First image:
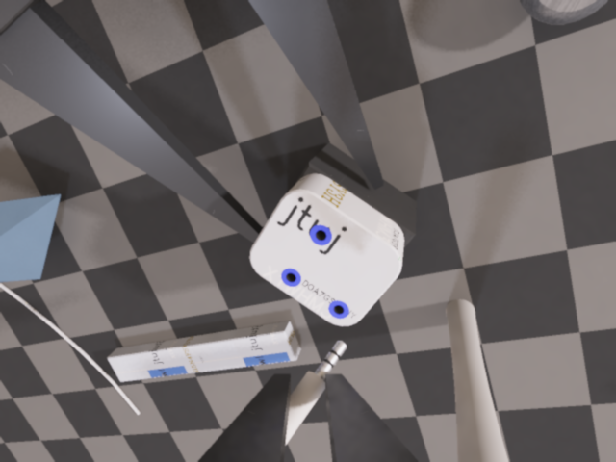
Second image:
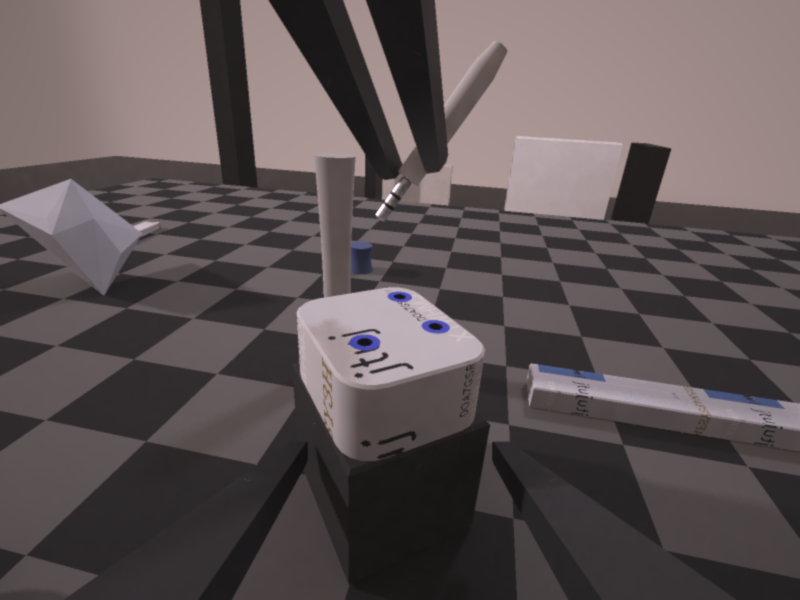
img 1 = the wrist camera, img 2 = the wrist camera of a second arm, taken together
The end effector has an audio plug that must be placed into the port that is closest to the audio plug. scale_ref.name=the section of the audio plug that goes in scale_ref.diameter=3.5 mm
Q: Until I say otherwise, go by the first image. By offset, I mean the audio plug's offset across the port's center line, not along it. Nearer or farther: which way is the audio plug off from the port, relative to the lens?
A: Nearer
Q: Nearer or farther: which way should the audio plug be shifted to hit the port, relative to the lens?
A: Farther
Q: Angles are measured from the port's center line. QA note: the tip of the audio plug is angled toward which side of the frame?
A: Right
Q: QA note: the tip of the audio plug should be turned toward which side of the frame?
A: Left
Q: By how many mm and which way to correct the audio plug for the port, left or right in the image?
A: 4.6 mm left
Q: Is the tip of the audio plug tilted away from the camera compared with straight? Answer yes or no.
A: no
